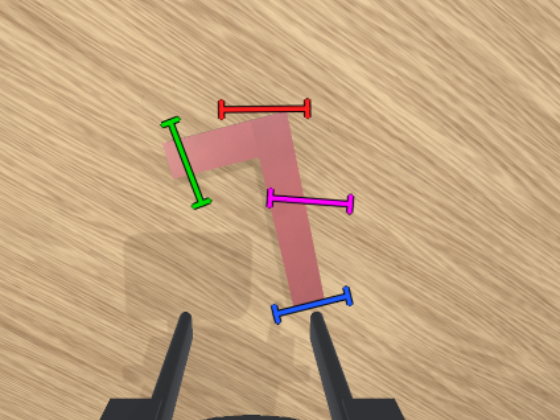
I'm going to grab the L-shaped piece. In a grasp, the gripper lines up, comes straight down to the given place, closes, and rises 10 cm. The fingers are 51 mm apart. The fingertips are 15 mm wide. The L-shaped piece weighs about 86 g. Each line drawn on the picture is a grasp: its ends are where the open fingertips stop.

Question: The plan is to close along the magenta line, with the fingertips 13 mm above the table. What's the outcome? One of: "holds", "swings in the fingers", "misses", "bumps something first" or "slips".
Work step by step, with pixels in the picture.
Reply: Open fingertips: (270, 198) and (350, 204)
Way in: a finger hits the L-shaped piece at (268, 191).
Answer: bumps something first
